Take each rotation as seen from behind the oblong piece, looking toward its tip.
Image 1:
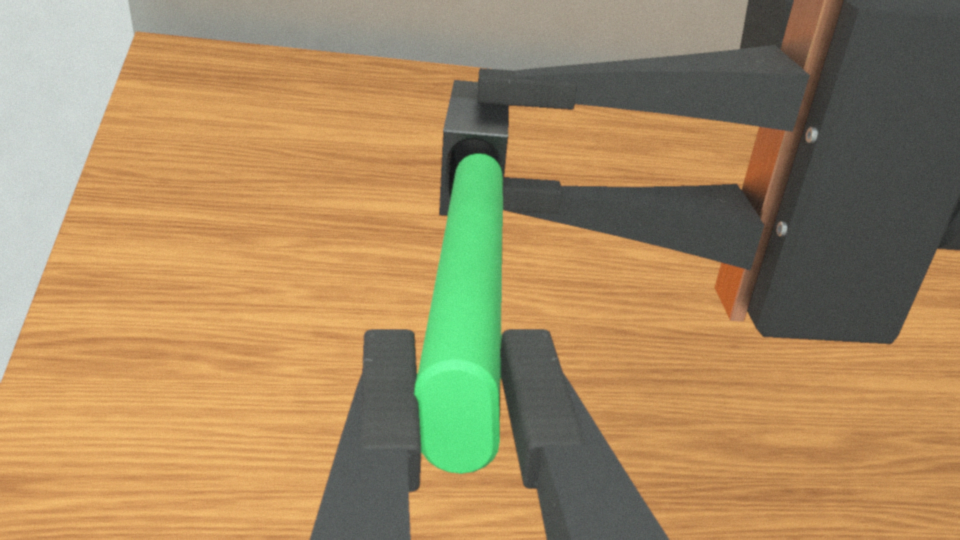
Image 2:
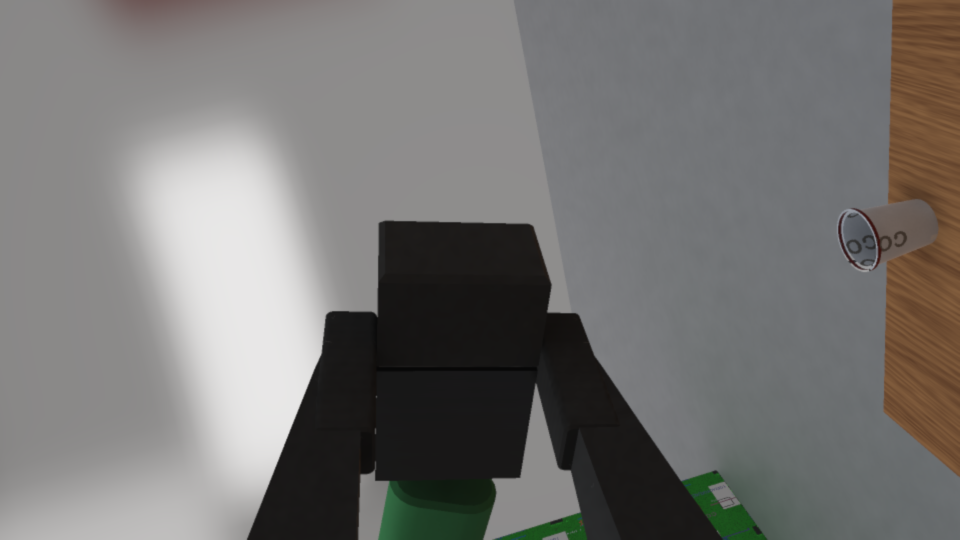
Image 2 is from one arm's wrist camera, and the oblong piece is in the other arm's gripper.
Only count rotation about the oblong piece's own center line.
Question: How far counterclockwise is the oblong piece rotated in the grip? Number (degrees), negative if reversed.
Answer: 5.8

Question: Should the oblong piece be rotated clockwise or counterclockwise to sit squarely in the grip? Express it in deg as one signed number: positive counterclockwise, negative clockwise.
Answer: -5.8

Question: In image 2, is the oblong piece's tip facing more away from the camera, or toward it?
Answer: Toward
